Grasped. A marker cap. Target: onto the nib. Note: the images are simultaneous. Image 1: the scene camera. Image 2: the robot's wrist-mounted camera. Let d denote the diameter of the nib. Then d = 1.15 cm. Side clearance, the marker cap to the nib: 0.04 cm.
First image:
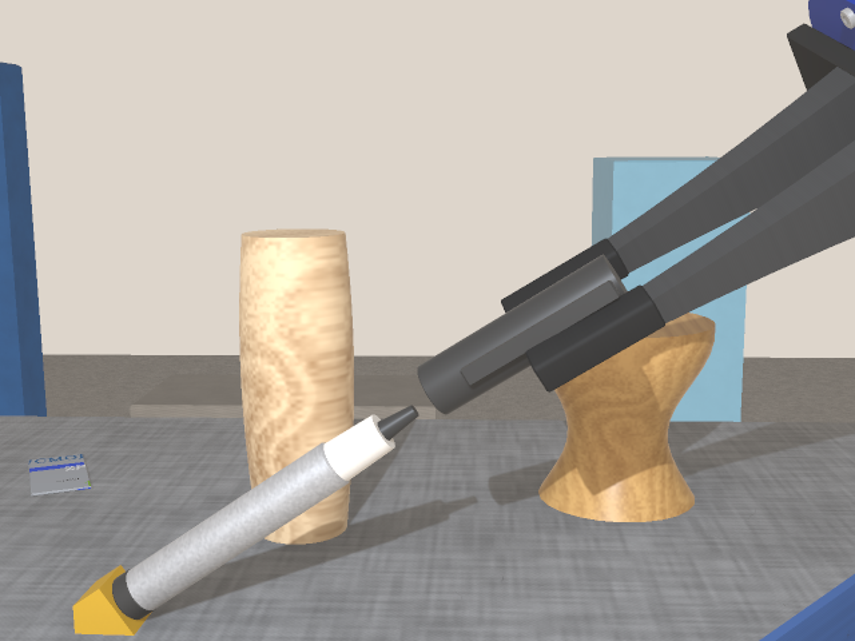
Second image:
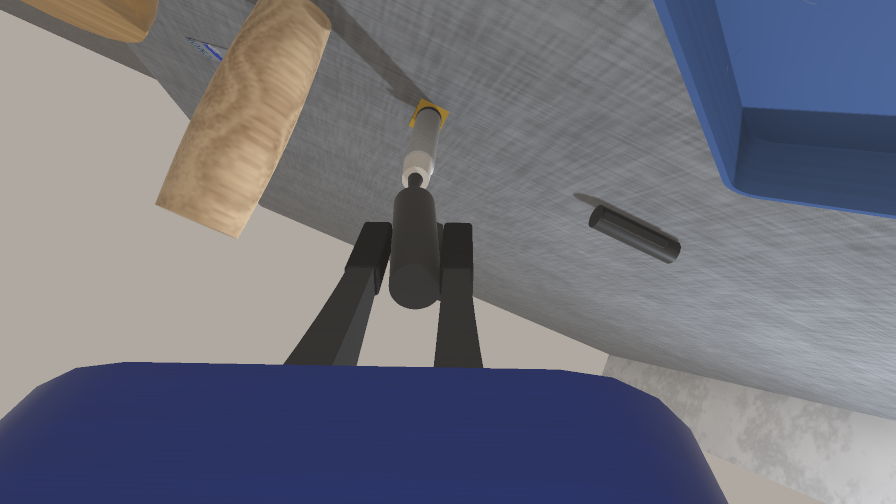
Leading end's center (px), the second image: [414, 205]
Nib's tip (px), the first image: [415, 410]
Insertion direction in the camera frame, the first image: [-0.82, 0.55, 0.16]
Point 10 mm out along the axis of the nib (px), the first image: [447, 389]
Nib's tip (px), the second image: [413, 189]
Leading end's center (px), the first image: [432, 390]
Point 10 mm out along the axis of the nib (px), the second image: [410, 200]
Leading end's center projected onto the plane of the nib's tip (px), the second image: [415, 197]
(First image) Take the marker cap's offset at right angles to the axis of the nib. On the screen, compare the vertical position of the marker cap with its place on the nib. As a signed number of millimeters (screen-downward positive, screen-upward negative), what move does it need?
+1.8 mm
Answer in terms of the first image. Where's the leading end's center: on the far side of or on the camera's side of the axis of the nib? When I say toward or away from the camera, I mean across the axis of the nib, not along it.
Camera's side
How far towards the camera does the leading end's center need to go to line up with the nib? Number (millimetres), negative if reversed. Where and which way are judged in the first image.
-2.4
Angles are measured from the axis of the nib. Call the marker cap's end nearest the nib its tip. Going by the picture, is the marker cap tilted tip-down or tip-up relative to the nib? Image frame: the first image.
tip-up
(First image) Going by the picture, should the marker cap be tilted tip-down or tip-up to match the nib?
tip-down
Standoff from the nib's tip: 7.2 mm
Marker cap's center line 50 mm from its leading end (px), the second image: [415, 278]
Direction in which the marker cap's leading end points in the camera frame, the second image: [-0.06, -0.48, 0.88]
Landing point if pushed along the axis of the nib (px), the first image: [409, 405]
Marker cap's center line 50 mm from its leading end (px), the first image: [602, 289]
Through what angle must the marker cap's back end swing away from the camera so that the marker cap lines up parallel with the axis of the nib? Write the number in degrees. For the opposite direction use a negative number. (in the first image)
4
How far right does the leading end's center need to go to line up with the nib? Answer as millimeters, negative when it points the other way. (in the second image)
-1.5
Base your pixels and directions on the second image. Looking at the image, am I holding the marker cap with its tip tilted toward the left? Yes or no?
Yes
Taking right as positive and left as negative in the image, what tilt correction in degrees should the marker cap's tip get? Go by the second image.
5°
